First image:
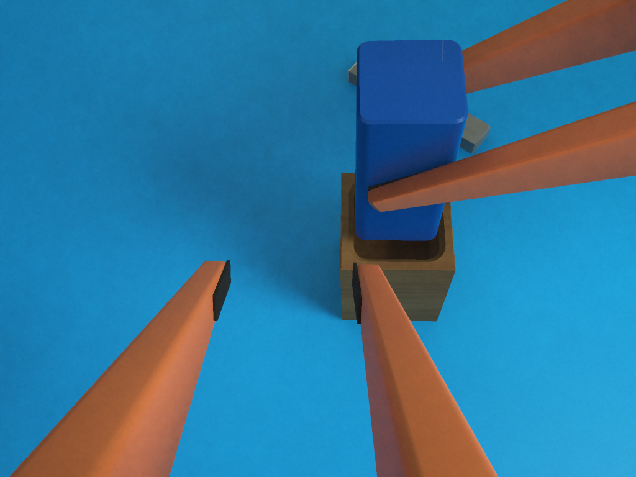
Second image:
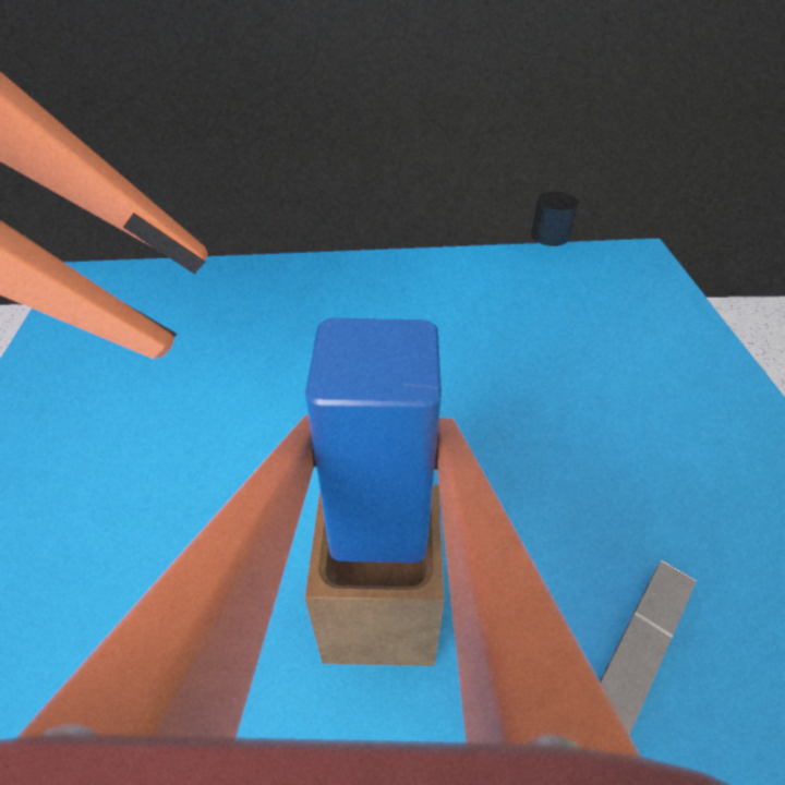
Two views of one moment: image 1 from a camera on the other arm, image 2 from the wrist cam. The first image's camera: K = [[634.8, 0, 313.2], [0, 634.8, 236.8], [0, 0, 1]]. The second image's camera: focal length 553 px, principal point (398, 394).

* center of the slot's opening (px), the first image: (396, 218)
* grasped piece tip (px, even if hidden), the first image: (395, 205)
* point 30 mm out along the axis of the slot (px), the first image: (401, 177)
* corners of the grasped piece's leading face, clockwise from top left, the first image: (357, 174), (431, 173), (435, 239), (357, 239)
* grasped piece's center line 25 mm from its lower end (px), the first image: (399, 169)
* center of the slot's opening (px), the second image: (377, 536)
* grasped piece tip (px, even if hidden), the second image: (379, 520)
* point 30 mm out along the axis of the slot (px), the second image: (374, 483)
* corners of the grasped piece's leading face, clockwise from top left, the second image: (339, 482), (422, 484), (423, 561), (330, 559)
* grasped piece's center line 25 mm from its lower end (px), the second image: (378, 473)
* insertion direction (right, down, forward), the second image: [0.00, 0.70, 0.72]
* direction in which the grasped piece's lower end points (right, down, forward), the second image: [-0.01, 0.70, 0.72]
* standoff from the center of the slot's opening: 8.7 mm
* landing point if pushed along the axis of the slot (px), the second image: (379, 534)
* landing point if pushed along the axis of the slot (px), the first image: (393, 217)
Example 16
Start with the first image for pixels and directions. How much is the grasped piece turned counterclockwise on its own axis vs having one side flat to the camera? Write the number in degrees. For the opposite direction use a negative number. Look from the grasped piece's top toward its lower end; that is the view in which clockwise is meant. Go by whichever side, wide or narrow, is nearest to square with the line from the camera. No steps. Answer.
8
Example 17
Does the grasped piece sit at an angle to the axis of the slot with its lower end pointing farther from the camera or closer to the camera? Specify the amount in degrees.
0 degrees
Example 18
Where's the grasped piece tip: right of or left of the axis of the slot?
left
